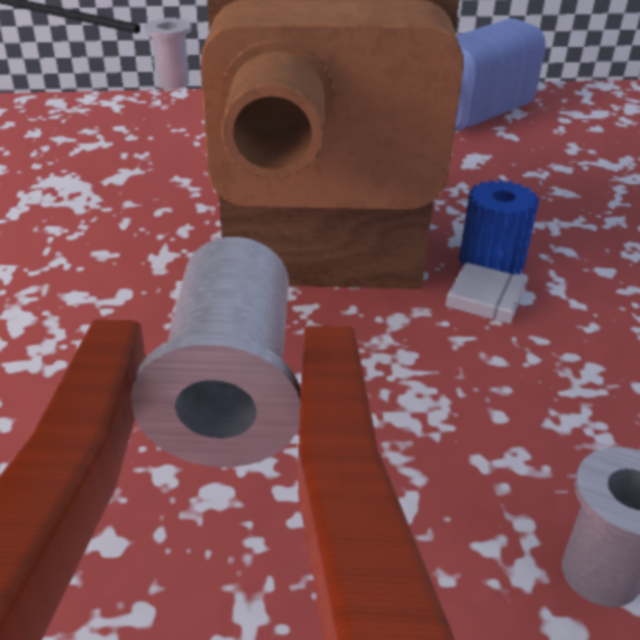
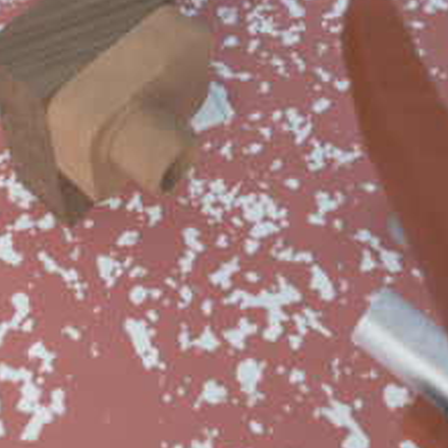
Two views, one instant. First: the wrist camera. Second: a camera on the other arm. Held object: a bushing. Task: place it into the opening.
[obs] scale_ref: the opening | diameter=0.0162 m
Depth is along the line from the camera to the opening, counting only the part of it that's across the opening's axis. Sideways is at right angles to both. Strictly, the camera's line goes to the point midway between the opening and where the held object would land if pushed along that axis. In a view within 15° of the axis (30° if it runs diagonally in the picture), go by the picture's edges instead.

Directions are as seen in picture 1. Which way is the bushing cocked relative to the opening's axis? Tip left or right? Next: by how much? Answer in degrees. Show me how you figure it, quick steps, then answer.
Tip at [236, 281]
20 mm back along its center line: [220, 378]
If it were straight, that would be at [220, 378]
The difference has a component of 0.0 px left
At about 8.29 px/mm, that's 0.0 / 8.29 = 0.0 mm
Its rear end leans asin(0.0 / 20) = 0° that way
Answer: 0°
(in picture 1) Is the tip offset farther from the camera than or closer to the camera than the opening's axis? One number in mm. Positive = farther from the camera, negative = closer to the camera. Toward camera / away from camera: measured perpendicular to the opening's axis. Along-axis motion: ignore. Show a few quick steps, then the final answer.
Picture 1: tip at [236, 281], opening at [272, 133]
Picture 2: tip at [367, 311], opening at [179, 168]
Let g be the gap along the axis, d the offset away from picture 1's camera, and s the offset to the right in picture 1
s ≈ -2.3 mm
In picture 1 it looks 20.7 mm out along the axis: 0.43 g + 0.9 d + 0.01 s = 20.7
In picture 2 it looks 55.1 mm out along the axis: 0.95 g + 0.26 d + 0.17 s = 55.1
Solving: g = 59.9 mm, d = -5.6 mm
Answer: -5.6
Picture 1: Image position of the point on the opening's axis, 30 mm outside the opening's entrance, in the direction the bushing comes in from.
[262, 209]
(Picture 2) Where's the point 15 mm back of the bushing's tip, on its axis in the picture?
[426, 357]
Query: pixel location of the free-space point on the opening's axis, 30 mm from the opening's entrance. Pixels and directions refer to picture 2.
[264, 236]
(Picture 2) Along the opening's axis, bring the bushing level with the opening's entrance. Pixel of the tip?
[176, 160]
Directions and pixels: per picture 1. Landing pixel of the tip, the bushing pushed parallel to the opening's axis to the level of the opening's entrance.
[264, 105]
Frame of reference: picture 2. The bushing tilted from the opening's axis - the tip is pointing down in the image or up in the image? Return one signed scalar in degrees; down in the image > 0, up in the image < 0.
0
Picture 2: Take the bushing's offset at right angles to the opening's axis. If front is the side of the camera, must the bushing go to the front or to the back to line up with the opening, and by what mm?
To the back, 6.2 mm.
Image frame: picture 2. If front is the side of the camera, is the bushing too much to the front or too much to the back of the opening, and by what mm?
Too much to the front, 6.2 mm.
